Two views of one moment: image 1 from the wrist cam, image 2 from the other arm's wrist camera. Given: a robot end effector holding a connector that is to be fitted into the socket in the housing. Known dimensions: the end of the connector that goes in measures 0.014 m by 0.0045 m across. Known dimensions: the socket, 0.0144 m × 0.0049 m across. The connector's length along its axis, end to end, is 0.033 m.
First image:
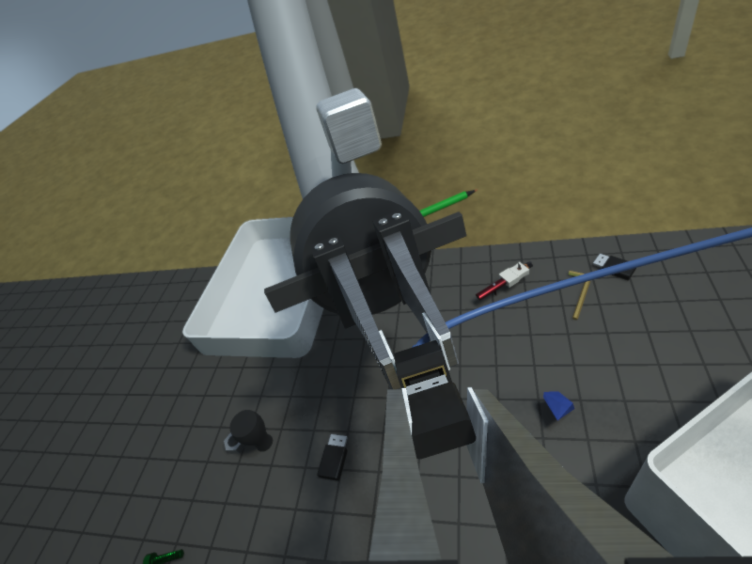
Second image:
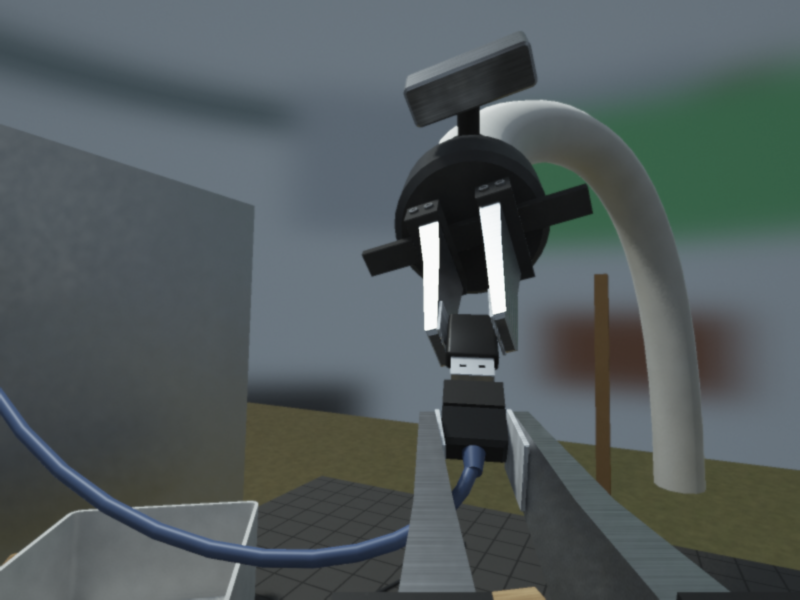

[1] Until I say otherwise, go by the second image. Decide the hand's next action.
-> It's lined up and straight, so guide it straight in.
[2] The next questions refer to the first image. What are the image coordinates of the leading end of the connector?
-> (427, 386)
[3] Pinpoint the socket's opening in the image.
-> (424, 379)
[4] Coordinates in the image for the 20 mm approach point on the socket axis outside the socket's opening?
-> (432, 406)
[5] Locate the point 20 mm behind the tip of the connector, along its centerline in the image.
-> (435, 415)
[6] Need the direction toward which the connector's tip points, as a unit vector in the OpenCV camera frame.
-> [-0.02, -0.19, 0.98]
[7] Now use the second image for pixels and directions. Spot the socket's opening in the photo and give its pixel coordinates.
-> (472, 391)
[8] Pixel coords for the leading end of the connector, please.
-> (472, 380)
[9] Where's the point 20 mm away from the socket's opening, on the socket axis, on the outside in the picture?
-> (472, 351)
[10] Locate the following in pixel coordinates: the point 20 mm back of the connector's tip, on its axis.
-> (471, 342)
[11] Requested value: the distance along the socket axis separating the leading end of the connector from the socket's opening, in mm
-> 5.2
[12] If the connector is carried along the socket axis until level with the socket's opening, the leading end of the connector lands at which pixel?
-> (472, 391)
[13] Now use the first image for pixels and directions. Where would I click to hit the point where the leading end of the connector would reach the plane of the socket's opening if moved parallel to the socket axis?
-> (425, 379)
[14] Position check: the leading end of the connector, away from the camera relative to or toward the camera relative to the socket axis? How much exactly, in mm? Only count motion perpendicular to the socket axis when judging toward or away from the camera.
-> 0.1 mm away
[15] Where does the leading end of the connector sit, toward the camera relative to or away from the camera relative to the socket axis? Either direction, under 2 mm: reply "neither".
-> neither
